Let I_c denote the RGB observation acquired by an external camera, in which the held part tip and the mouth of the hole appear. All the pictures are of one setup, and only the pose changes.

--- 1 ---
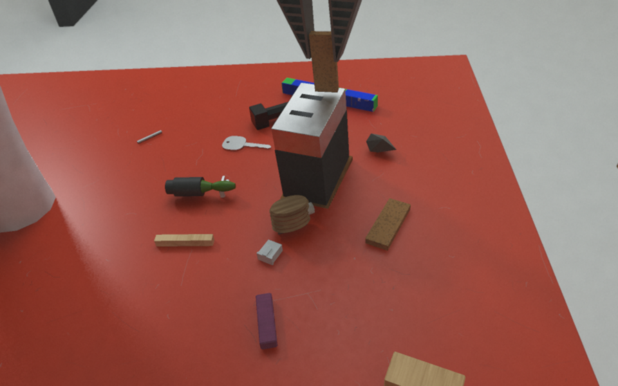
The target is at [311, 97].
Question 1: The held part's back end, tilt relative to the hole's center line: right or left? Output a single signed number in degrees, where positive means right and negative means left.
0
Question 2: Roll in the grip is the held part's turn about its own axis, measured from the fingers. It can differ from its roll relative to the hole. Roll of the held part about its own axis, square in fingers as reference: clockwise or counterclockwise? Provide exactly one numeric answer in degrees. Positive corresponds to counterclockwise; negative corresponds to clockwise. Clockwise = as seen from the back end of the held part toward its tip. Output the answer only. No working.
8
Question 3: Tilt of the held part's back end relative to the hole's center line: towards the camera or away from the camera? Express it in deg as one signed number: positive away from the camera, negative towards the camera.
1

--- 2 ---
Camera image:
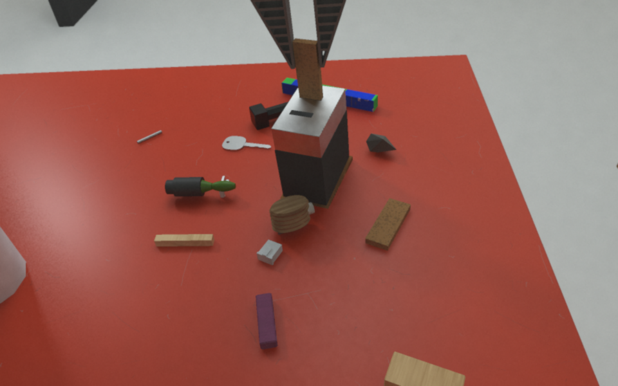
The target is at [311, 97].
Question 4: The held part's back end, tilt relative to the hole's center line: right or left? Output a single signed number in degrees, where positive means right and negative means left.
0
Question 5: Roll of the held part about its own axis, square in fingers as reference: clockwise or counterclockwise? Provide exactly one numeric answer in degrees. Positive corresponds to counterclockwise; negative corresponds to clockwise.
-17
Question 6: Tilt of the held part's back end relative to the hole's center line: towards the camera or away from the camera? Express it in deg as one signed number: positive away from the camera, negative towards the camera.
0

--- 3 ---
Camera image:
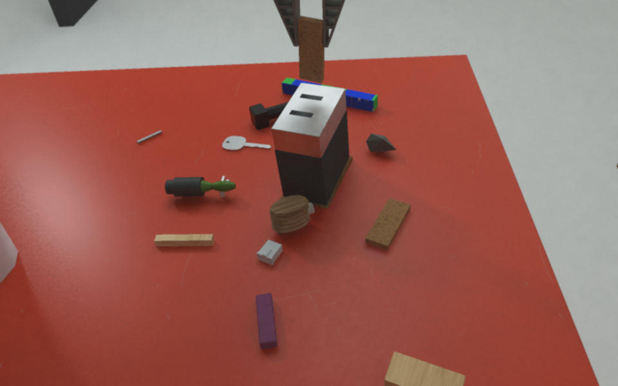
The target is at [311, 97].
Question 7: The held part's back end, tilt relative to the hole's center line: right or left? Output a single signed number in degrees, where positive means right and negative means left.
5
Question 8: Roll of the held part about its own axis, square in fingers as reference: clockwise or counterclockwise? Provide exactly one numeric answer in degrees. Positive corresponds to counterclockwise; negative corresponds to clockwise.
-12
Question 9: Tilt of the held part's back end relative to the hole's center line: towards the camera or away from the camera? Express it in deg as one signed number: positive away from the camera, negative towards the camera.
-1

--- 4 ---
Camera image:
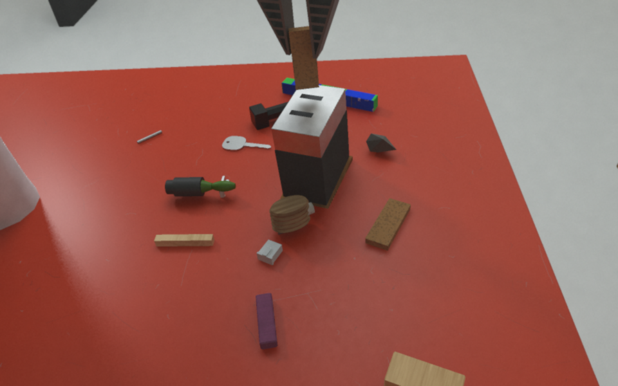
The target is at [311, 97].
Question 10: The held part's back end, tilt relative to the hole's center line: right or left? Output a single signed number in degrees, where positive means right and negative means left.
1
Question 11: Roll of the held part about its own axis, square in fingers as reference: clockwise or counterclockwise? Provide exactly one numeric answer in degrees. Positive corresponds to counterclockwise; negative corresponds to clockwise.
26
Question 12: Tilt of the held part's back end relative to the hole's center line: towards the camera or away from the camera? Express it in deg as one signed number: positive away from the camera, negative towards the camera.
0

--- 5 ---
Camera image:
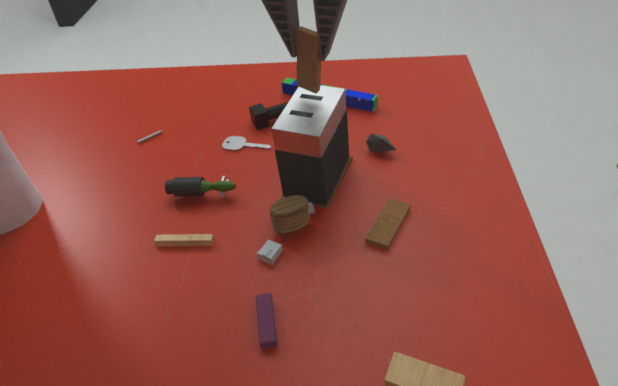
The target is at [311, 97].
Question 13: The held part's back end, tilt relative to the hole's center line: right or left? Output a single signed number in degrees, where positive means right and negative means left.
7
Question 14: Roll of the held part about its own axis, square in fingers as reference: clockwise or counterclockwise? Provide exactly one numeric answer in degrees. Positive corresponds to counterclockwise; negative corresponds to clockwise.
-12
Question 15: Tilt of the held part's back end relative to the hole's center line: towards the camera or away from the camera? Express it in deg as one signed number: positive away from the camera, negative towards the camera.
-3

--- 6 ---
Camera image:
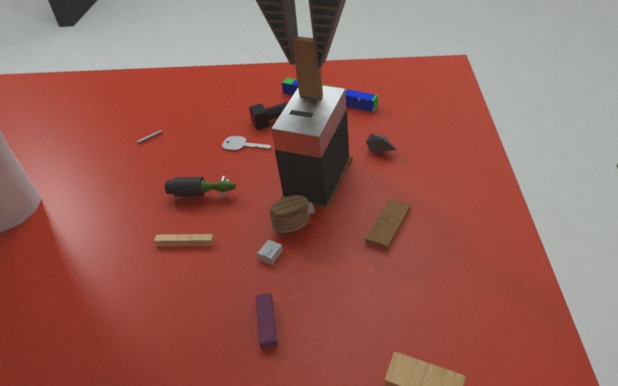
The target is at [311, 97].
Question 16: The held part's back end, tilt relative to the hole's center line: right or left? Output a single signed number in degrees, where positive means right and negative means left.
0
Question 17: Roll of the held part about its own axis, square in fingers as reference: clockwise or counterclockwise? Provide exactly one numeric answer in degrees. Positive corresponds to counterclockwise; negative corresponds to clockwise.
0
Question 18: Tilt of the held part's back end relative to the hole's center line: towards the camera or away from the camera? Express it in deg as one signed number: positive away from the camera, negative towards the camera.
0

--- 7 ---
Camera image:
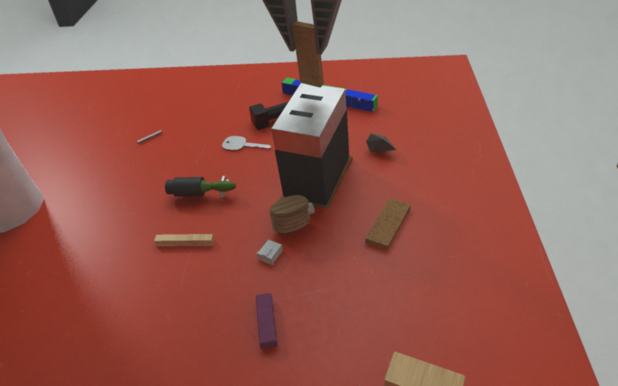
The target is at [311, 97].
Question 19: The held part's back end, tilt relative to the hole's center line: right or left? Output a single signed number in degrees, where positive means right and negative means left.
-1
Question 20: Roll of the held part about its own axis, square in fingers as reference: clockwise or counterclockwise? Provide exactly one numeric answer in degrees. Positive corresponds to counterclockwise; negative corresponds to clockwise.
-10
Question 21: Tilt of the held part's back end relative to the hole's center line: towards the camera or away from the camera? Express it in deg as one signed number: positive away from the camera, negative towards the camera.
0

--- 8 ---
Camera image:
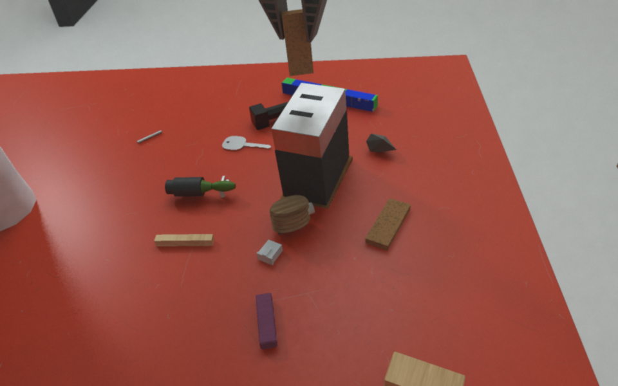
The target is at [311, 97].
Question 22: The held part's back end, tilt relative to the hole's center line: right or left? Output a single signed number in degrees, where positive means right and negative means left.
1
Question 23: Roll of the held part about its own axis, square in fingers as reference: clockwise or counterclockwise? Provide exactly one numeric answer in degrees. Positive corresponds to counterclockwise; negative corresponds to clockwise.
26
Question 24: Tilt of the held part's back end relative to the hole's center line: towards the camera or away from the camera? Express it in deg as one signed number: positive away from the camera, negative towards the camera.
0
